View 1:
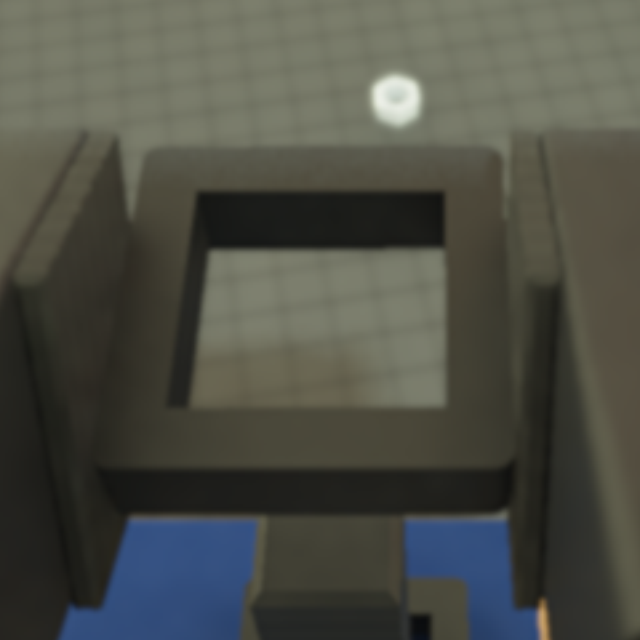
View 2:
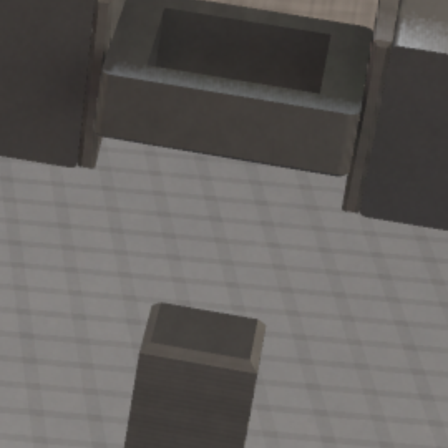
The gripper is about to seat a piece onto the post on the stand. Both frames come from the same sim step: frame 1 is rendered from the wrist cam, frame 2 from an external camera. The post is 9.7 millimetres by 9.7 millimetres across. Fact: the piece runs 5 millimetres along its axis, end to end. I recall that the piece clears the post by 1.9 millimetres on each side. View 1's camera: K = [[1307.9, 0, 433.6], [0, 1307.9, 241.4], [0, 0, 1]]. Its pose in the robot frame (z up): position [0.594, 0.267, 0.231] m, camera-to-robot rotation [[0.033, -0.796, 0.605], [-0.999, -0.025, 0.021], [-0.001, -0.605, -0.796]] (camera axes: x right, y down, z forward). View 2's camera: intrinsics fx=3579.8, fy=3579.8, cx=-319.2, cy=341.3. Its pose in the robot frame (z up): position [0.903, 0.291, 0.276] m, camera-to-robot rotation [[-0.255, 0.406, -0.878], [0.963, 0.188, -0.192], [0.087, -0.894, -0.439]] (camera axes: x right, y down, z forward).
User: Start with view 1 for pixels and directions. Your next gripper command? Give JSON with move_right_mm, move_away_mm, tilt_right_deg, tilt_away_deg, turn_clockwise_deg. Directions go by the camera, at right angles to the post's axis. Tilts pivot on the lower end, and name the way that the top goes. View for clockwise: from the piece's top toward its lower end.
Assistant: {"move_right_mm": -1.1, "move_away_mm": -1.3, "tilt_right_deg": 0, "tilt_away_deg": 0, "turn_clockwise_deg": 0}

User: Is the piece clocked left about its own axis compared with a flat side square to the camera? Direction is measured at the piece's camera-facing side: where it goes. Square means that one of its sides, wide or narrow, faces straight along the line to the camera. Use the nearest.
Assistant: Yes
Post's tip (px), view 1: (327, 531)
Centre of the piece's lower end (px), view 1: (321, 349)
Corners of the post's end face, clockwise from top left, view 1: (270, 475), (390, 475), (388, 590), (261, 590)
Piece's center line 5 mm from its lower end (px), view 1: (314, 296)
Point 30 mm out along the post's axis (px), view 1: (286, 263)
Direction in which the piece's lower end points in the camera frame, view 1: [0.00, 0.61, 0.79]
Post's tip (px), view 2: (204, 330)
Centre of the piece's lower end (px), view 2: (229, 111)
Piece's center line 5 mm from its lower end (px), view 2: (239, 54)
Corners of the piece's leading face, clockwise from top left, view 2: (120, 48), (362, 88), (347, 180), (90, 136)
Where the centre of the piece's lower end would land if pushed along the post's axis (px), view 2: (192, 335)
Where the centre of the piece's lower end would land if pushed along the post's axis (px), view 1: (342, 511)

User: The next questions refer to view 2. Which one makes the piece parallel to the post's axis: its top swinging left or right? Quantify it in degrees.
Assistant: 0°
